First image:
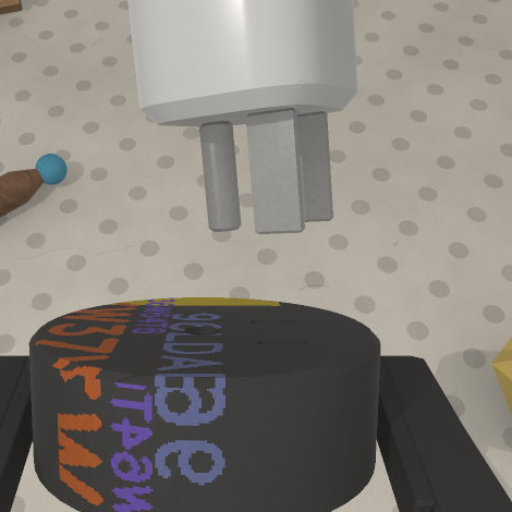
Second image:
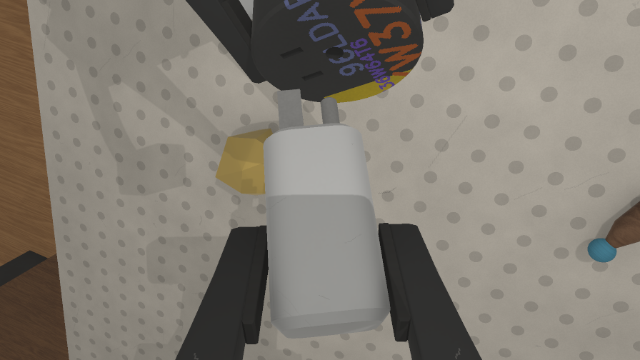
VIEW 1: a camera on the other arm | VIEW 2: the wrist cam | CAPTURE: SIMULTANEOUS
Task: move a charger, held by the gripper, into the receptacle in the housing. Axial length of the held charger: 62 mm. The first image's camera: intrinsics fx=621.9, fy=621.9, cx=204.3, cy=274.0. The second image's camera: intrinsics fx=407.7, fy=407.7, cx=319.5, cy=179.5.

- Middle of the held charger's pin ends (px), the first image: (262, 228)
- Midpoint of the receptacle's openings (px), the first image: (242, 330)
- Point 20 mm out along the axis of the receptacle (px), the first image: (244, 194)
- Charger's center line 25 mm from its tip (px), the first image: (247, 45)
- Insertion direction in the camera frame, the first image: [0.00, 0.99, 0.15]
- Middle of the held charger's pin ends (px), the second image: (308, 103)
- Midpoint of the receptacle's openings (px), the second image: (317, 59)
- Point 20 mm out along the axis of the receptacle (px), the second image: (318, 116)
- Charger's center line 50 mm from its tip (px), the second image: (326, 275)
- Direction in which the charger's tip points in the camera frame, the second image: [-0.10, -0.90, 0.43]
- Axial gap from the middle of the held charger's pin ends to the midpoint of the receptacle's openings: 15.2 mm
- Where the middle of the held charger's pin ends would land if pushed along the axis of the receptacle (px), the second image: (307, 60)
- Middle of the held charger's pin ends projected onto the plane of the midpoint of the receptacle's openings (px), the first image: (260, 332)

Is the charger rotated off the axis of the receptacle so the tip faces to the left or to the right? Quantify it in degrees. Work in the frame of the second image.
Left, 4 degrees

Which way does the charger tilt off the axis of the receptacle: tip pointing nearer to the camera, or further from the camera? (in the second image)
Further

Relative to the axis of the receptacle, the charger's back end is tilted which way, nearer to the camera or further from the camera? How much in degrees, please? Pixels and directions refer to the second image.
Nearer, 4 degrees

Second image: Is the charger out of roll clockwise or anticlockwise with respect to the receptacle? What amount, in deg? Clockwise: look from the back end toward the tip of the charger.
Clockwise, 28 degrees

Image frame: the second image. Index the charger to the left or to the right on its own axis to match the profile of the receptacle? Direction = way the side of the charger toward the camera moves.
Left
